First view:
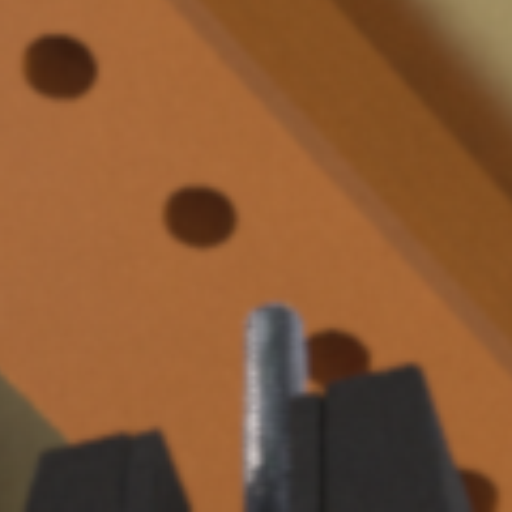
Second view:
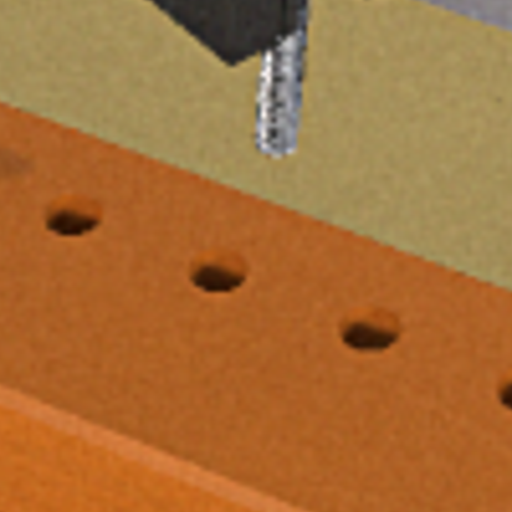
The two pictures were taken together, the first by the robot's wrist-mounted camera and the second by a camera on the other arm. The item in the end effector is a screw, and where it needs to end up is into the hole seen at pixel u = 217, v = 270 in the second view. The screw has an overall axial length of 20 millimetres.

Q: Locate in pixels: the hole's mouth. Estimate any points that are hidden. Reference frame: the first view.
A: (199, 217)
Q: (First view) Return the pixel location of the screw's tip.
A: (274, 325)
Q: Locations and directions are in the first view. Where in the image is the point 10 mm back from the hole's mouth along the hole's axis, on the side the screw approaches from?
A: (172, 354)
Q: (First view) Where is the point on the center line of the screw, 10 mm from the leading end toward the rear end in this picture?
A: (276, 487)
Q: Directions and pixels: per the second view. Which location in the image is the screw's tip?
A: (275, 143)
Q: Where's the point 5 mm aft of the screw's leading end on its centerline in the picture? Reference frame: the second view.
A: (280, 87)
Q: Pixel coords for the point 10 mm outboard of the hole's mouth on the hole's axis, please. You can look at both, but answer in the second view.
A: (213, 168)
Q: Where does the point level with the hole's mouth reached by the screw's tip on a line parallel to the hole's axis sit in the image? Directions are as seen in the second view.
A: (277, 237)
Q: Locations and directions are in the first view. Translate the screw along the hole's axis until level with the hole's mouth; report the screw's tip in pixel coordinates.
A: (290, 201)
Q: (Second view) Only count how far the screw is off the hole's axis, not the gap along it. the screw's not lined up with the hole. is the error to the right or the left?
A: to the right
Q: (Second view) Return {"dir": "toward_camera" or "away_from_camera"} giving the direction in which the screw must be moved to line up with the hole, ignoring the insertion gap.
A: {"dir": "toward_camera"}
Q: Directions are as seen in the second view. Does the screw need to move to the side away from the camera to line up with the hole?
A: No
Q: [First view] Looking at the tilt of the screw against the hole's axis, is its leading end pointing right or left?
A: Left
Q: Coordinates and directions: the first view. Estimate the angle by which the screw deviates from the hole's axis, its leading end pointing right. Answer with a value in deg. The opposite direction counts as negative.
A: -6
